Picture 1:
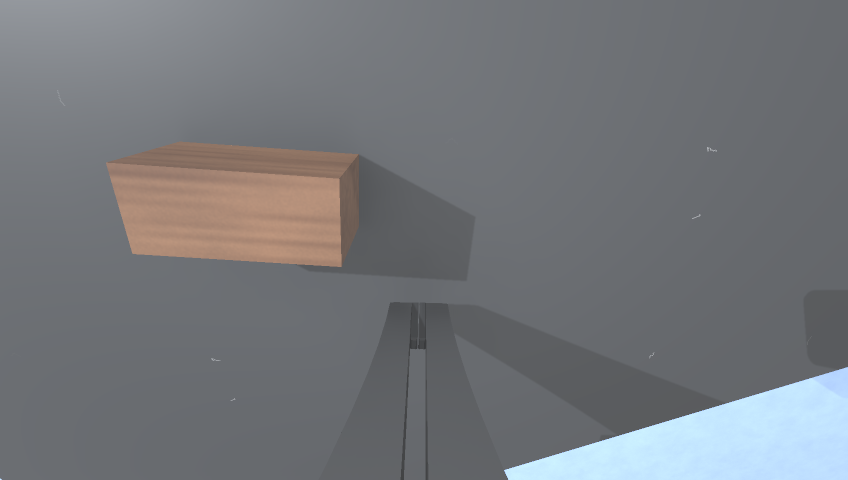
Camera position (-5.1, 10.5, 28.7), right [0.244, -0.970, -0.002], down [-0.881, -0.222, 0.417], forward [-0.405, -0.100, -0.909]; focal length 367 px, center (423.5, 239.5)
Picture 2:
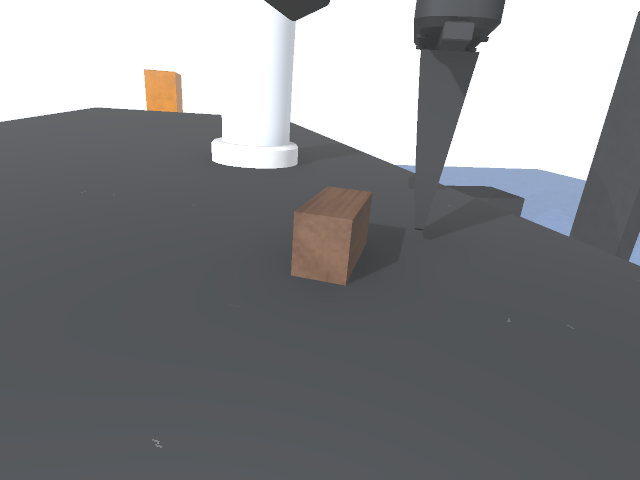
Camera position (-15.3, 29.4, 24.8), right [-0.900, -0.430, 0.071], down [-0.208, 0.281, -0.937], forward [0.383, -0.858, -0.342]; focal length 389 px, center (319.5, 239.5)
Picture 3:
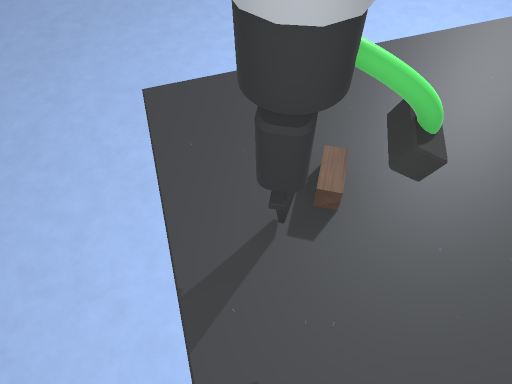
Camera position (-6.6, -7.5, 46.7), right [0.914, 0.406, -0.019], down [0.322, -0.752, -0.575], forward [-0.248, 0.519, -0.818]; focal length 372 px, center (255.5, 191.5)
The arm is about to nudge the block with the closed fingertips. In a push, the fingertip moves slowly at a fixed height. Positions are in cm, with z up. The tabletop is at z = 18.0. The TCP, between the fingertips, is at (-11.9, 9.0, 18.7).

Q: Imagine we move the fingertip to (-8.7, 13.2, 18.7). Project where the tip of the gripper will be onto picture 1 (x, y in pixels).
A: (300, 182)

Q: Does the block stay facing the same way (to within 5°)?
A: No
